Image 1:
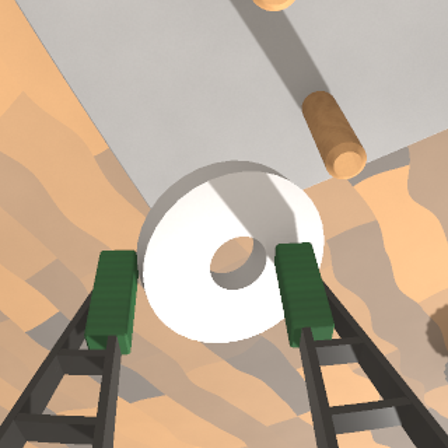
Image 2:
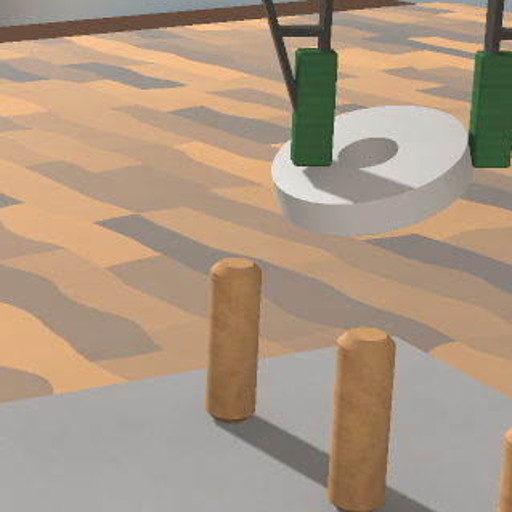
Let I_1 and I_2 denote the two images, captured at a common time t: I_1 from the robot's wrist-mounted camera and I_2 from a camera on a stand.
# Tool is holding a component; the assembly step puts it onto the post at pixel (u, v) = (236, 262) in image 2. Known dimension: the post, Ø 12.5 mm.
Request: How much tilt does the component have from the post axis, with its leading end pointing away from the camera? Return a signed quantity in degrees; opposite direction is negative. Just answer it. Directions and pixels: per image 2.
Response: 15
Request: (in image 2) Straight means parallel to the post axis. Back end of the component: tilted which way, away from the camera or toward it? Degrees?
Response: Toward the camera, 15°
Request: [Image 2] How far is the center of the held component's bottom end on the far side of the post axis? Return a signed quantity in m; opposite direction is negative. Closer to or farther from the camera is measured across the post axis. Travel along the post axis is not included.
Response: 0.020
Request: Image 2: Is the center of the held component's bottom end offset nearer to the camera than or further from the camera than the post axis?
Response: Further
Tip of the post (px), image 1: [348, 164]
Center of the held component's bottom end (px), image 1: [226, 248]
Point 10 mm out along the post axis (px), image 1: [357, 183]
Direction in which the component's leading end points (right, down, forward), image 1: [-0.30, -0.32, 0.90]
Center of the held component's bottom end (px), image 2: [374, 184]
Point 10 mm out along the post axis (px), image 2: [238, 223]
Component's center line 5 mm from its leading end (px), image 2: [370, 167]
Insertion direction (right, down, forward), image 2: [-0.02, 0.96, 0.29]
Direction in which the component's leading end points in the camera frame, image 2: [0.25, 0.84, 0.48]
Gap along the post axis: 0.016 m
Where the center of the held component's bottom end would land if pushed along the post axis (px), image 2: [370, 246]
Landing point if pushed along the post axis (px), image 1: [223, 211]
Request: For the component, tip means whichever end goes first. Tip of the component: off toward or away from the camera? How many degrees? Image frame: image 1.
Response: Away, 8°
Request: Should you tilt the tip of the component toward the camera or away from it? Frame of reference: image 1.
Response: toward
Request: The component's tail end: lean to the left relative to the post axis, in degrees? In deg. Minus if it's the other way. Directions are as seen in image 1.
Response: -19
